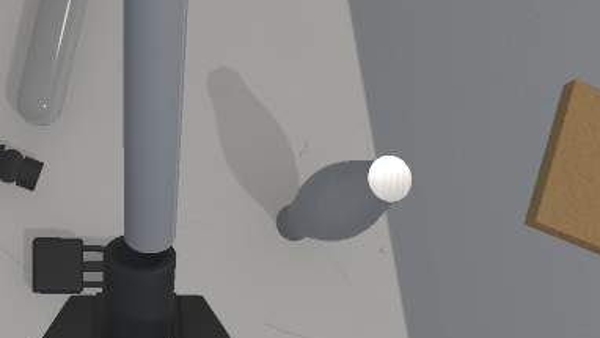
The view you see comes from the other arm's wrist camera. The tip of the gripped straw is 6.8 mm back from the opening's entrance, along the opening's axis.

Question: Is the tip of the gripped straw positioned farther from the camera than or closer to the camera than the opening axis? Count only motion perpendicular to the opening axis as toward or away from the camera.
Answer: closer
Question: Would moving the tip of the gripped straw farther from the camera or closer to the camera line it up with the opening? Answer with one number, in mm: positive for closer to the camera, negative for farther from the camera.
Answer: -5
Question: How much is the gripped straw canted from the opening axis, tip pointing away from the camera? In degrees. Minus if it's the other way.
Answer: 8.7
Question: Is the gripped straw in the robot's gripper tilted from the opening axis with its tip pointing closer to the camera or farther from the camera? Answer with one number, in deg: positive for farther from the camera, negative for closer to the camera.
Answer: 8.7
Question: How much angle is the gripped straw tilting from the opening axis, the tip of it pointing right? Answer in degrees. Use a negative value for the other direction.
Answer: 1.0
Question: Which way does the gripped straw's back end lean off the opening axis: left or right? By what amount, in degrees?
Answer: left, 1.0°
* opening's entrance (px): [139, 252]
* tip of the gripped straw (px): [149, 235]
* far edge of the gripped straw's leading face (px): [150, 218]
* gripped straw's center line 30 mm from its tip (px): [153, 73]
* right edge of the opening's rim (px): [168, 253]
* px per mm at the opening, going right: 5.8
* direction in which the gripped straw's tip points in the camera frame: [-0.01, 0.69, 0.73]
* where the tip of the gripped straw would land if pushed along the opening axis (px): [148, 269]
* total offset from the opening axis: 5 mm
